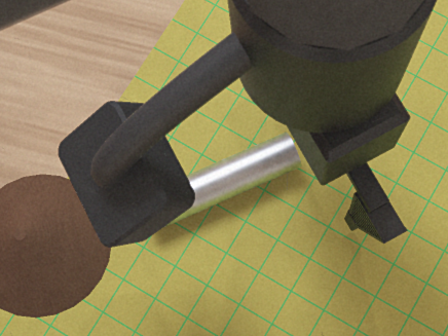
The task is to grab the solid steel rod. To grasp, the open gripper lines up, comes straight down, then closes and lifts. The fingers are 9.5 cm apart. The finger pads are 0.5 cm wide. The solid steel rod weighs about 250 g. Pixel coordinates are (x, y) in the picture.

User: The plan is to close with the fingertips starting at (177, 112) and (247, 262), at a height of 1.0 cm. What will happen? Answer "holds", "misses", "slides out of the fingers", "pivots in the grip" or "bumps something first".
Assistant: holds
